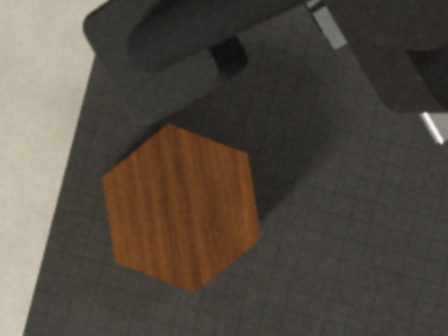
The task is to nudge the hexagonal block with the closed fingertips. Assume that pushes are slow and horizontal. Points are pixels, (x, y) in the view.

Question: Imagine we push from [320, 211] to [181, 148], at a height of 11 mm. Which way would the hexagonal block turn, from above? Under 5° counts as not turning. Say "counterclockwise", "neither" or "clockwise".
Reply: counterclockwise
